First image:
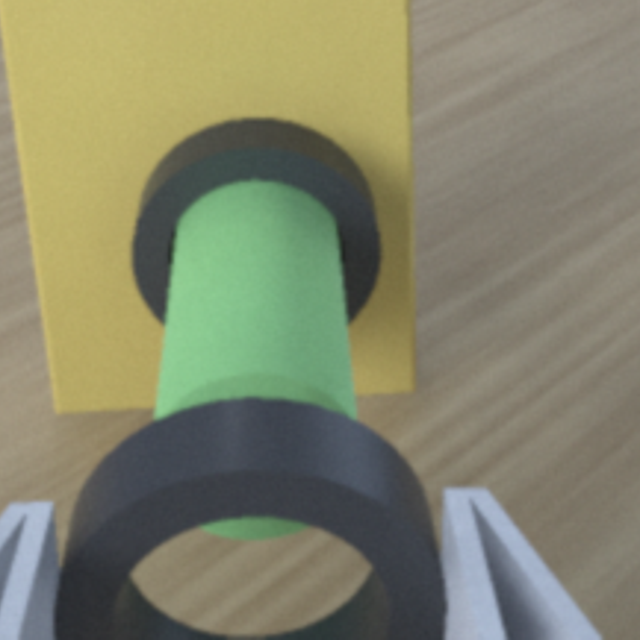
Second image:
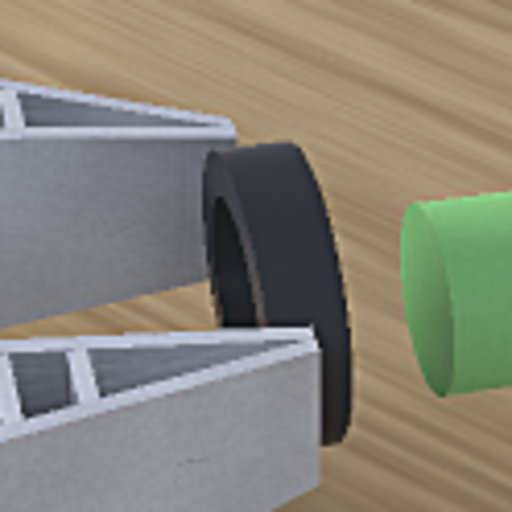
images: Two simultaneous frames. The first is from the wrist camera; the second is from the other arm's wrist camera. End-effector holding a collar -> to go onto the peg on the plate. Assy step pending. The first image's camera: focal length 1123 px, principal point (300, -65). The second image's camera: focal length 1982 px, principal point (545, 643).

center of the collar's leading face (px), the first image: (251, 541)
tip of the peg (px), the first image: (256, 459)
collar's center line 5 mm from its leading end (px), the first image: (252, 593)
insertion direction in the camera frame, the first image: [-0.03, -0.32, 0.95]
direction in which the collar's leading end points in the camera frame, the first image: [-0.05, -0.32, 0.95]
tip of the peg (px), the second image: (426, 301)
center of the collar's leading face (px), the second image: (313, 294)
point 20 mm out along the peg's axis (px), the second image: (233, 328)
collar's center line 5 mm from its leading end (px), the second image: (264, 301)
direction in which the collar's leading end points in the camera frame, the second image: [0.94, -0.19, 0.28]
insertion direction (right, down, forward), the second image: [0.95, -0.18, 0.27]
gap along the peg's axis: 11.8 mm
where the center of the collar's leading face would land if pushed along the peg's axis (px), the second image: (426, 279)
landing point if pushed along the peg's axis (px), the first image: (252, 436)
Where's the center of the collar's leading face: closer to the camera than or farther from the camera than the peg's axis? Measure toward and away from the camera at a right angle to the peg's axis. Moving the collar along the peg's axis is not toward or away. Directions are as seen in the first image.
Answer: closer
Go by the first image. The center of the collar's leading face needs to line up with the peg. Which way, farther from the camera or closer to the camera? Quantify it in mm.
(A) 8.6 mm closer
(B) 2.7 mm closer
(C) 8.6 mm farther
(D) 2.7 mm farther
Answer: D
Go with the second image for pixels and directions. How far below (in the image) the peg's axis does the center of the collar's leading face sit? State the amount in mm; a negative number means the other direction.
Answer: -2.2
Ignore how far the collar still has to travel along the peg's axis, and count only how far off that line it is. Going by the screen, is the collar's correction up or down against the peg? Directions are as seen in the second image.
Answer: The correction is down on the screen.
